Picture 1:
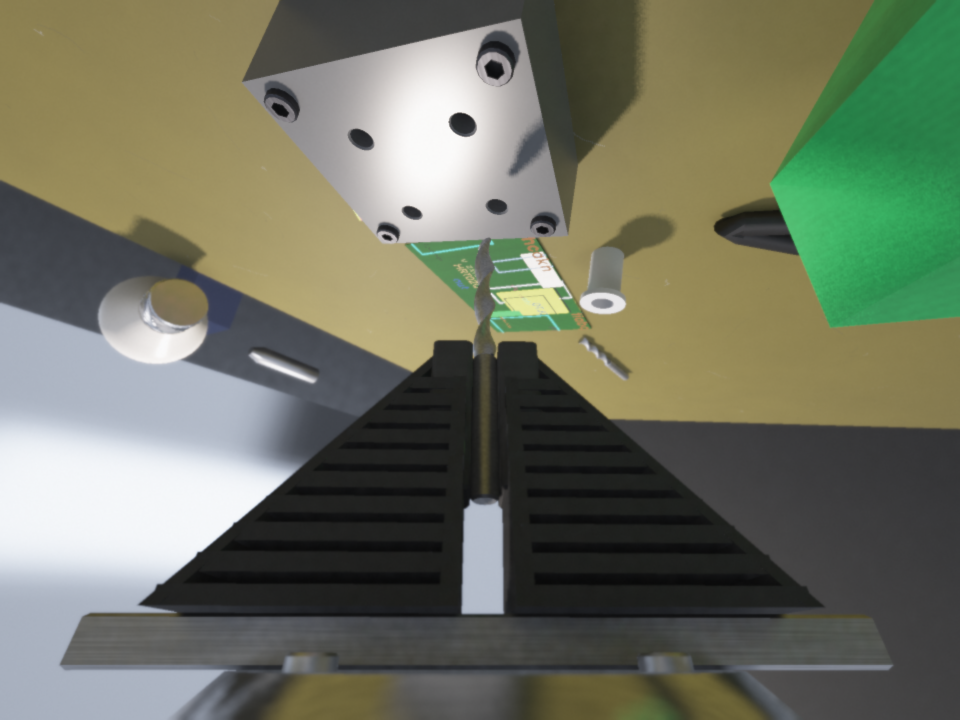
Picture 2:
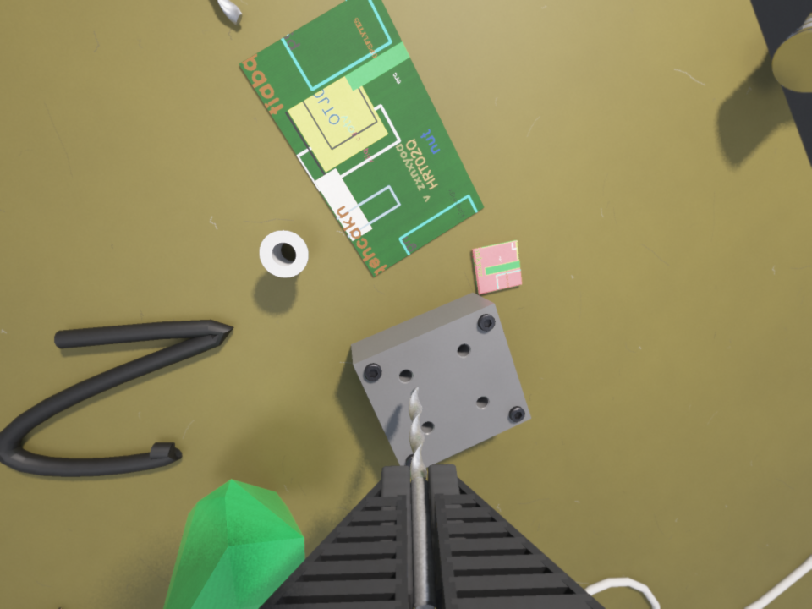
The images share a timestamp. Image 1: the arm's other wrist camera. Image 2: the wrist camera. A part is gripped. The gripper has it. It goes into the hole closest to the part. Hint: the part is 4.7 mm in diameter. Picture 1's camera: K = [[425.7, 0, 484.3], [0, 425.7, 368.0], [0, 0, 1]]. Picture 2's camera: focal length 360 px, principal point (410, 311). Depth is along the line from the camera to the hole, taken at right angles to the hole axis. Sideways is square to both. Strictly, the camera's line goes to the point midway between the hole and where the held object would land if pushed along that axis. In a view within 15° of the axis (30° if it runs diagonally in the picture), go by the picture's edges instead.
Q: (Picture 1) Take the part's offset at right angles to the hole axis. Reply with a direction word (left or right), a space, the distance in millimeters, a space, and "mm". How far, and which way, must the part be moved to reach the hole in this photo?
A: right 1.1 mm

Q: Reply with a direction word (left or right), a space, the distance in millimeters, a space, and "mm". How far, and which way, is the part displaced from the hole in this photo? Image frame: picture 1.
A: left 1.1 mm

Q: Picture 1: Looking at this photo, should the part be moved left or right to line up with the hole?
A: It should be moved right.

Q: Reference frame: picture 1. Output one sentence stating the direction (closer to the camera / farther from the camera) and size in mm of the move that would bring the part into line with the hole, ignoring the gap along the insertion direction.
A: Move it 0.6 mm farther from the camera.

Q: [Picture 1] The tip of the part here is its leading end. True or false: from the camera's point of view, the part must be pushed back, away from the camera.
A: True

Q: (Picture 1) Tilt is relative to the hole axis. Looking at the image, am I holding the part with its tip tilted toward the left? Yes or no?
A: Yes

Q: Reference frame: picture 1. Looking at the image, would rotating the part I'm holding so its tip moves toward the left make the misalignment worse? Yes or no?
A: Yes

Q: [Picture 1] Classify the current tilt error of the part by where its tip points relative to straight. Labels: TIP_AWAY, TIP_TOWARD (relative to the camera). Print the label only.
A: TIP_AWAY

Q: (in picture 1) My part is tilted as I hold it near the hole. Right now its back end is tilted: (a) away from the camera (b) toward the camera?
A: b

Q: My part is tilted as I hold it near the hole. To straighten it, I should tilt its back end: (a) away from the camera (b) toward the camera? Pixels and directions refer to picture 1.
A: a
